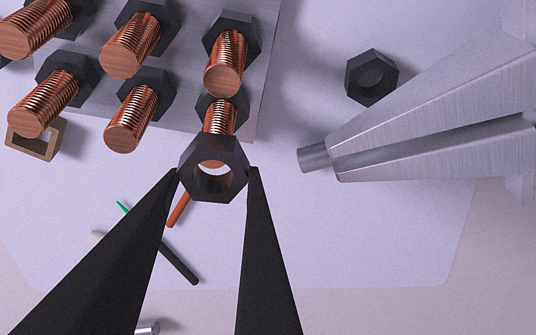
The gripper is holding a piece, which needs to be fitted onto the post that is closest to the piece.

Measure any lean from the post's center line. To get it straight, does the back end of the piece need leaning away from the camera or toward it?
Away from the camera
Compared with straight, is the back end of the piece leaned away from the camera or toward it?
Toward the camera
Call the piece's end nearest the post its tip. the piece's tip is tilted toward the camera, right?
no
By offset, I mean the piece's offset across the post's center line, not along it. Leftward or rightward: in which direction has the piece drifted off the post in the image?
Rightward
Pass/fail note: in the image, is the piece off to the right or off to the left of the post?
Off to the right
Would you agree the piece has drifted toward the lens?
Yes
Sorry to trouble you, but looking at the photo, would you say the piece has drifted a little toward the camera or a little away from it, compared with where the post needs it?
toward
